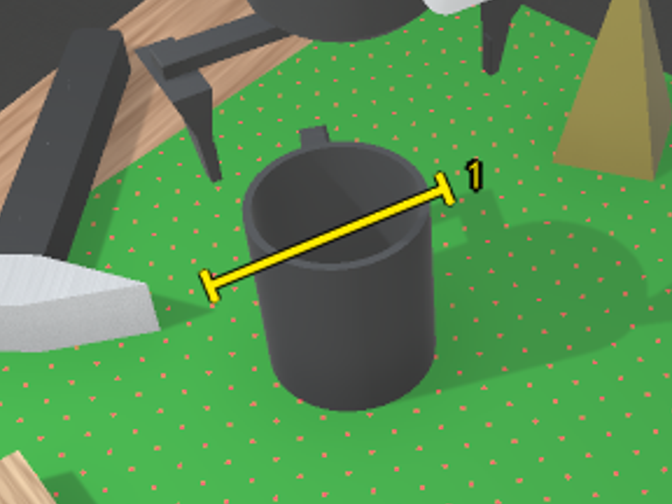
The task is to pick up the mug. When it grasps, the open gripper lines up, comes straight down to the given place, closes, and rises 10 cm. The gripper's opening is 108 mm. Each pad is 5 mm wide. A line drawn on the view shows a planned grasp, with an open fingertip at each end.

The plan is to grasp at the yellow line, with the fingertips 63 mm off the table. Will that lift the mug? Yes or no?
Yes
